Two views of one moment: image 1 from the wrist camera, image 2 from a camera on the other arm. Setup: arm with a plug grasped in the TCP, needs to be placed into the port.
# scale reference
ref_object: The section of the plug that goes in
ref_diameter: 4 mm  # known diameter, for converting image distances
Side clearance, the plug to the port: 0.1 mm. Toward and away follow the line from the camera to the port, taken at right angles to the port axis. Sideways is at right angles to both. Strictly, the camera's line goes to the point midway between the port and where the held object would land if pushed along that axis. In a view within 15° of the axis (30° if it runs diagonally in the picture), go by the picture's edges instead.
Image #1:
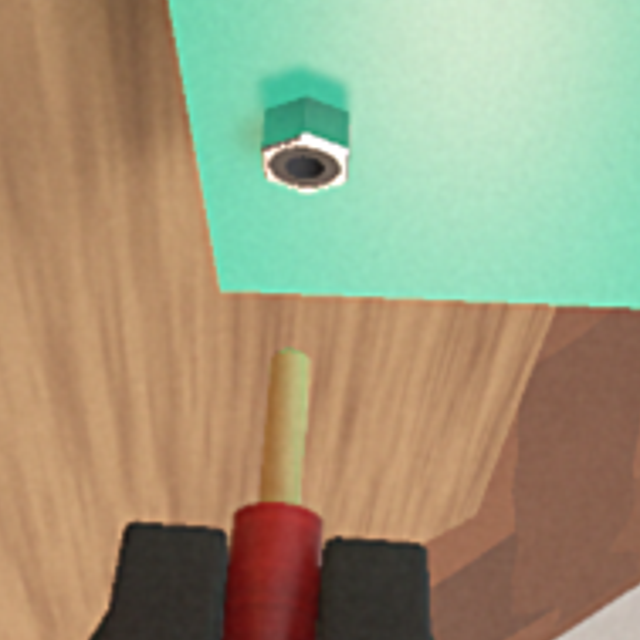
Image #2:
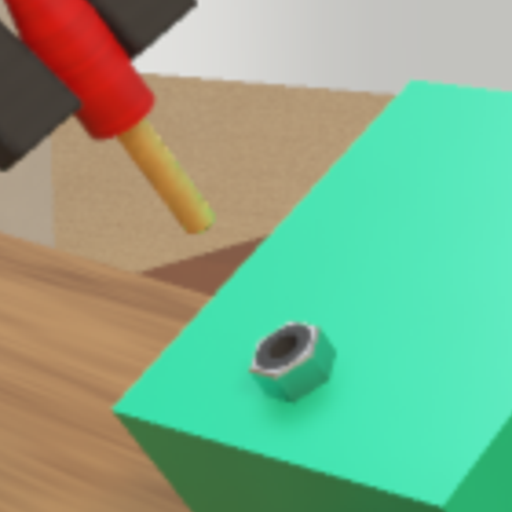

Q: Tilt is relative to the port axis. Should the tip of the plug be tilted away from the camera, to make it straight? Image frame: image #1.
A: No
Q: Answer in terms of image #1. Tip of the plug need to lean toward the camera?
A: Yes
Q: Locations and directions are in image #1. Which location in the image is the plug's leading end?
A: (291,356)
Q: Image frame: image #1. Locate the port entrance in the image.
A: (305,167)
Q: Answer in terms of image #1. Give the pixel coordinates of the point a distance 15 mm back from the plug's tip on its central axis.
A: (280,492)
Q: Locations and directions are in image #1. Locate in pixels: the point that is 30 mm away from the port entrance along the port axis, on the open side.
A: (284,427)
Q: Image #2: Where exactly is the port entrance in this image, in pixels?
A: (283,347)
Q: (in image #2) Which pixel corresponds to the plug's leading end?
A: (202,226)
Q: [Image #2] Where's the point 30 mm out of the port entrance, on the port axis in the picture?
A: (165,177)
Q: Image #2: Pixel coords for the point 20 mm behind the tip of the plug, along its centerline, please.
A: (112,102)
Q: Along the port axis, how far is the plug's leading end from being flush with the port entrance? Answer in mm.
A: 21.8 mm
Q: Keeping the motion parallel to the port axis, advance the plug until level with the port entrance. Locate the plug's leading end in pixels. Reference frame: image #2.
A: (286,347)
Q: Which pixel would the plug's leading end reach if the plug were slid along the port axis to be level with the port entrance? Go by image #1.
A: (305,170)
